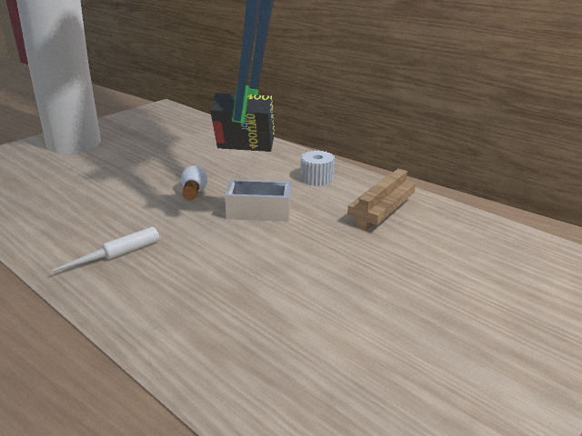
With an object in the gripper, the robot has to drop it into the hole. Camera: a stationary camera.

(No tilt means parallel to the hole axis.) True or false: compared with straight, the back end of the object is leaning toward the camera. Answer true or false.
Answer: true

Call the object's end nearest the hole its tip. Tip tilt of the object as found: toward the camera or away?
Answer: As found, the tip is tilted 22° away from the camera.

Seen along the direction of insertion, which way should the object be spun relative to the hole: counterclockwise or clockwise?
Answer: It should be spun counterclockwise.

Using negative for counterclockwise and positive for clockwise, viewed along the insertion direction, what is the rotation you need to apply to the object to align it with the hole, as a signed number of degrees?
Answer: -4°

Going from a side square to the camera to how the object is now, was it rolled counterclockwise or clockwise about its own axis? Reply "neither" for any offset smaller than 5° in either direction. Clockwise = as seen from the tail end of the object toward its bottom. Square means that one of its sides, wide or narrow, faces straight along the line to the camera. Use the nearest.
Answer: clockwise

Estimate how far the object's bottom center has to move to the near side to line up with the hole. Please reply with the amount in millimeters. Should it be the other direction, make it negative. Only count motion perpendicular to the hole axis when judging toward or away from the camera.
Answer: -6

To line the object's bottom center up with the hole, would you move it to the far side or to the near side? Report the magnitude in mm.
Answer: far side, 6 mm

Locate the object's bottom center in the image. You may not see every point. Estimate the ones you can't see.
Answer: (246, 141)

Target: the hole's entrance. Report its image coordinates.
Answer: (258, 188)

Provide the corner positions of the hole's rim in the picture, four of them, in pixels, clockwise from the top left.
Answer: (234, 181), (285, 183), (283, 194), (231, 192)

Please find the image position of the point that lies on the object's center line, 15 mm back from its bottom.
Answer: (244, 127)

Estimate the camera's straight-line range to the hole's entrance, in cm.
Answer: 46.8 cm

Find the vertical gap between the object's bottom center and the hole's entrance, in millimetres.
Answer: 46 mm

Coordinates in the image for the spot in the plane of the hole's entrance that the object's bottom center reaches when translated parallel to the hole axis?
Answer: (247, 191)

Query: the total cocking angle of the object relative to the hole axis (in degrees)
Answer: 22°

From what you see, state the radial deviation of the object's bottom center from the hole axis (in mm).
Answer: 11 mm
